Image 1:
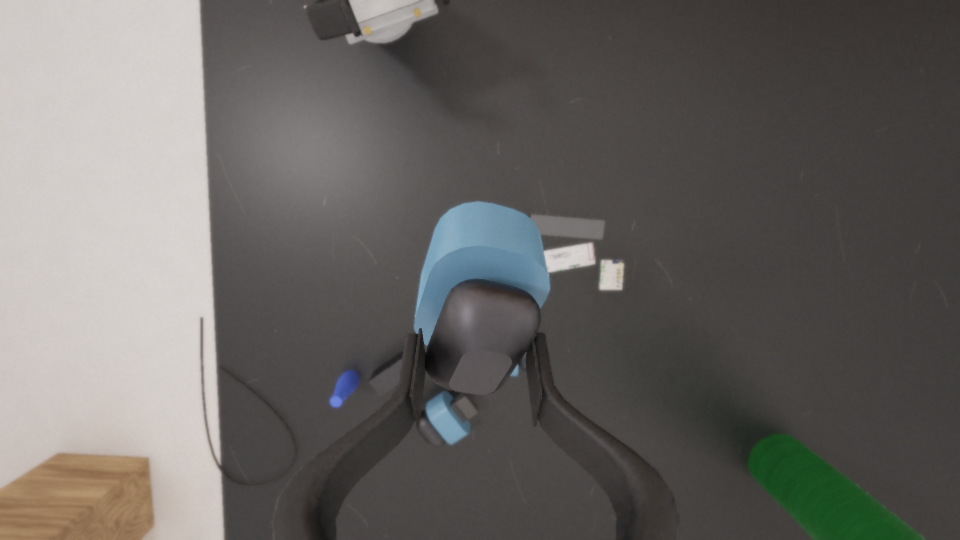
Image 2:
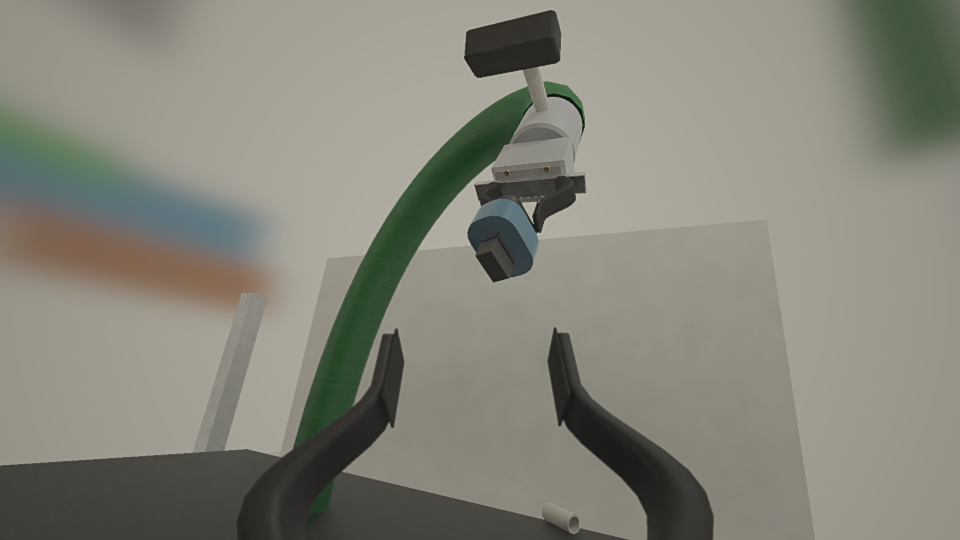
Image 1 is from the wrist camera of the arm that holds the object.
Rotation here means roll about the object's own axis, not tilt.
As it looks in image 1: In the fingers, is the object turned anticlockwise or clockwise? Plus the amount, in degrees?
Clockwise, 18 degrees
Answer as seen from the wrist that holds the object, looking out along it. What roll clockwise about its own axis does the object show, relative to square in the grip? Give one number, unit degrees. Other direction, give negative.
18
